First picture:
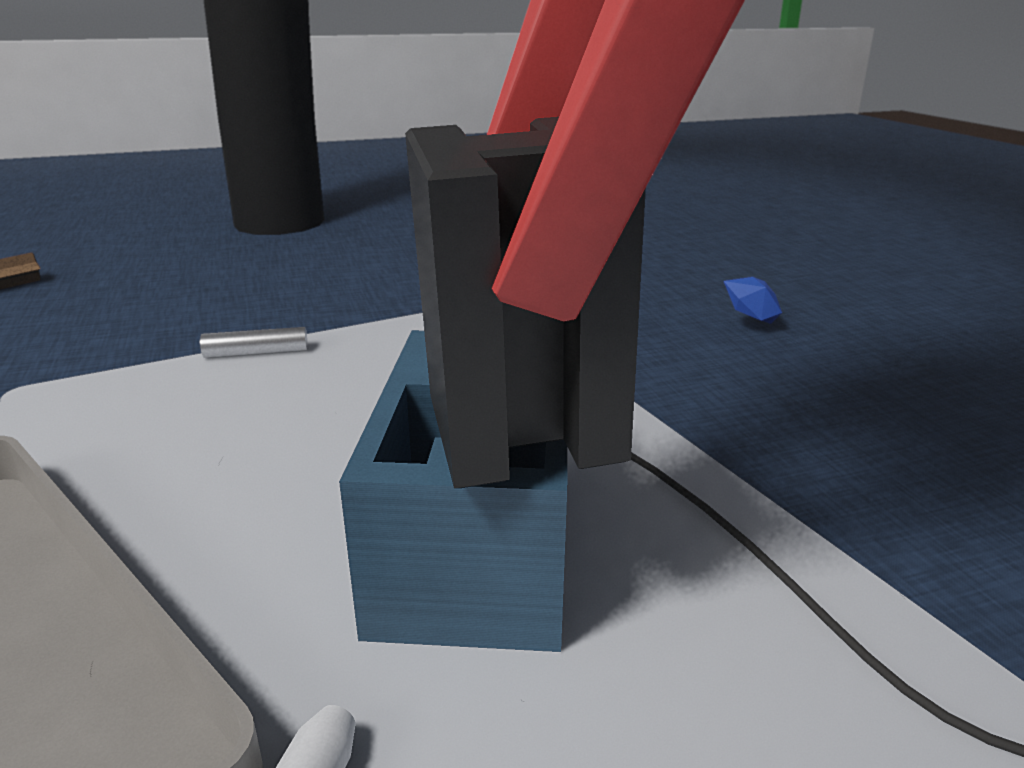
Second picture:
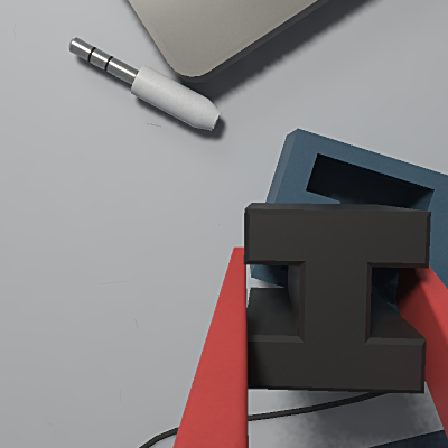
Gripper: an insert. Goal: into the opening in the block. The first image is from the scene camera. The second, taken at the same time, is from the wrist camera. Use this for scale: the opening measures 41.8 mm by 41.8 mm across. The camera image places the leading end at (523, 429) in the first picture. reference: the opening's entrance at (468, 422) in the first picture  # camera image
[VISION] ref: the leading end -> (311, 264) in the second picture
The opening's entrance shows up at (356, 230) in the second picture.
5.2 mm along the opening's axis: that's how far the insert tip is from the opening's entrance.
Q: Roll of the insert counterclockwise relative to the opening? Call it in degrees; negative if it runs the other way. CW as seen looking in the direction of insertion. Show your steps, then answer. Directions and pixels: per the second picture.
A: Across its leading end, its midline runs from (254, 263) to (369, 265)
Matched to the opening, that would run from (257, 247) to (366, 281)
So it's rolled about 16° counterclockwise
Final answer: 16
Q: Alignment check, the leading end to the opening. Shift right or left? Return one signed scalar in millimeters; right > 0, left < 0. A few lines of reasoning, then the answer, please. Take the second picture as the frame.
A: Leading end at (311, 264), opening at (356, 230)
Gap along the axis ≈ 5.2 mm
Pushed straight in, it lands at (310, 262)
Its miss has a component of 46.0 px left
Scale that way ≈ 2.91 px/mm
Offset = 46.0 / 2.91 = 15.8 mm
Final answer: 15.8
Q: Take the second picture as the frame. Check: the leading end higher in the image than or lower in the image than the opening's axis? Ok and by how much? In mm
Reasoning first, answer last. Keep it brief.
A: Leading end at (311, 264), opening at (356, 230)
Gap along the axis ≈ 5.2 mm
Pushed straight in, it lands at (310, 262)
Its miss has a component of 32.1 px down in the image
Scale that way ≈ 2.88 px/mm
Offset = 32.1 / 2.88 = 11.1 mm
Final answer: Lower, 11.1 mm
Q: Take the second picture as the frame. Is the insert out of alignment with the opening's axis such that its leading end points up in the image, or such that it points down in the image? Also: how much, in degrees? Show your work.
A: Leading end at (311, 264)
50 mm back along its center line: (326, 288)
If it were straight, that would be at (334, 296)
The difference has a component of 8.1 px up in the image
At about 3.84 px/mm, that's 8.1 / 3.84 = 2.1 mm
Its rear end leans asin(2.1 / 50) = 2° that way, so its leading end points down in the image
Final answer: Down, 2 degrees
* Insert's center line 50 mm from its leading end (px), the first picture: (518, 236)
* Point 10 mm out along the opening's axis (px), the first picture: (467, 388)
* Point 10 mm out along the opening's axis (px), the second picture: (362, 233)
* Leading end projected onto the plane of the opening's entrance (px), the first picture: (523, 447)
